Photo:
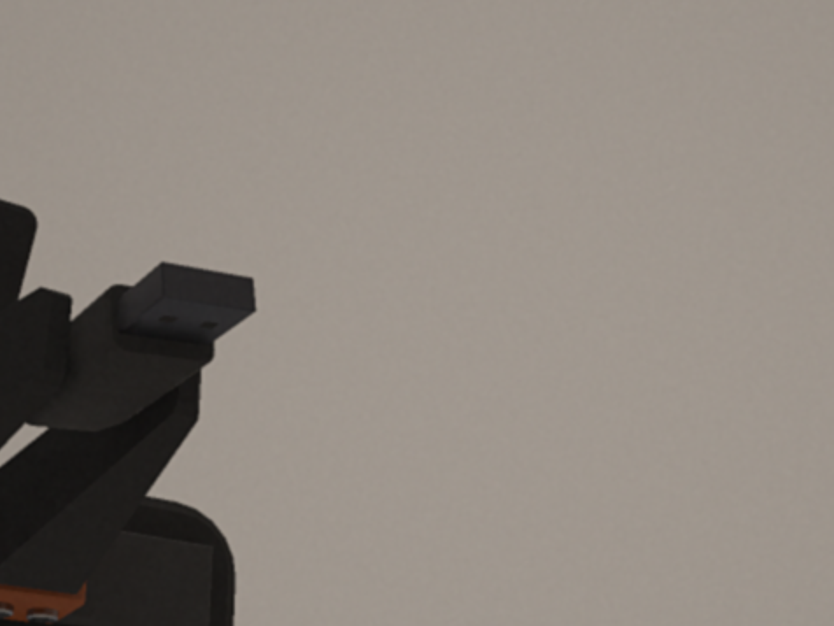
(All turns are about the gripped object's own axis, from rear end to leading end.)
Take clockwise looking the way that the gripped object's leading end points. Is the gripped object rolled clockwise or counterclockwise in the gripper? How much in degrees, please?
clockwise, 8 deg
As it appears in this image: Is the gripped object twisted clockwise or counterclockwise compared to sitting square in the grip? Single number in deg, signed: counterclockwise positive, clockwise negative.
+8
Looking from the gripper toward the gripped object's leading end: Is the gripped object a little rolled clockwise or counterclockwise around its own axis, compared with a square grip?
clockwise
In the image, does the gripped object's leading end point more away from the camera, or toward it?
toward
